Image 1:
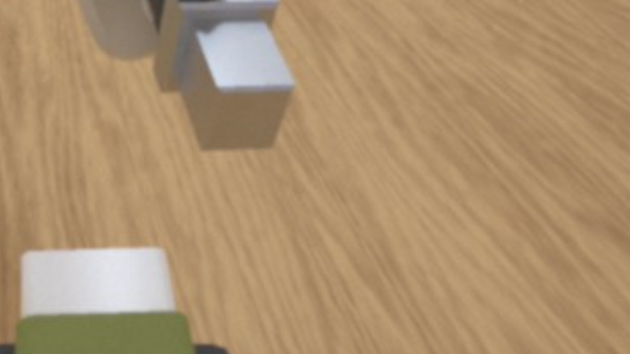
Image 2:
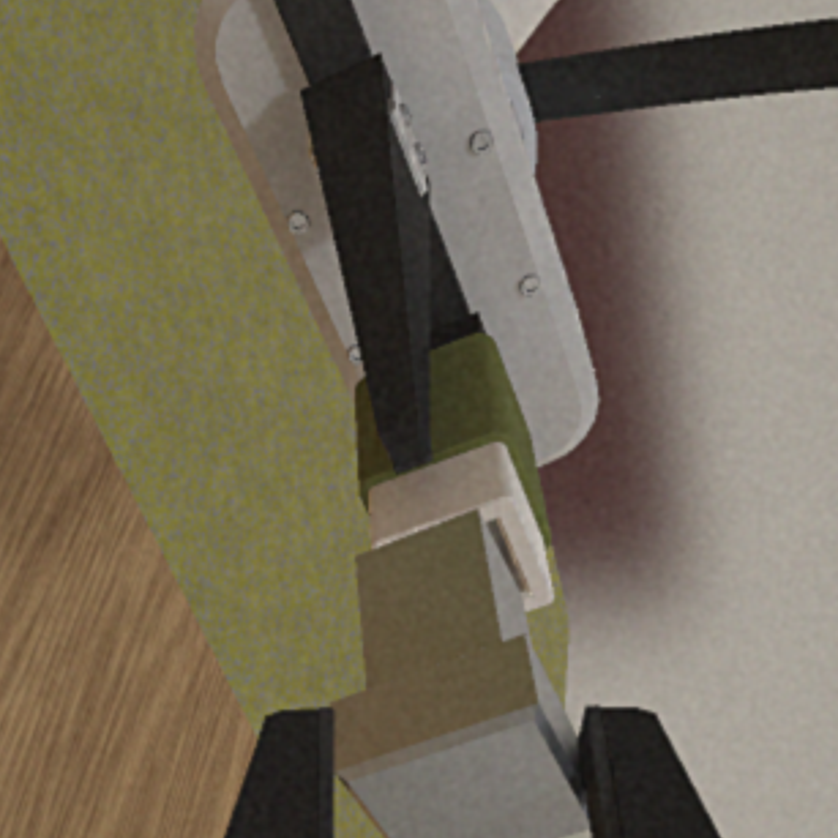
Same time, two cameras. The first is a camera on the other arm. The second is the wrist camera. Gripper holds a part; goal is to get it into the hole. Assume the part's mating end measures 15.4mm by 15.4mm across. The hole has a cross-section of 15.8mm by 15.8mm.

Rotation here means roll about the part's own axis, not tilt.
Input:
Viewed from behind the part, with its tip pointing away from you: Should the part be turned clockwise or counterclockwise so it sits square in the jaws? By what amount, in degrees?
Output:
Clockwise, 25°
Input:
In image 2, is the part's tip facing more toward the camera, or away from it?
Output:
Away
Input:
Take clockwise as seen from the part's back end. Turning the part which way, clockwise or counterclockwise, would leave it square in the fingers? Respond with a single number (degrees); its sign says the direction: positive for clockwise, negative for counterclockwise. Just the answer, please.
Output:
25
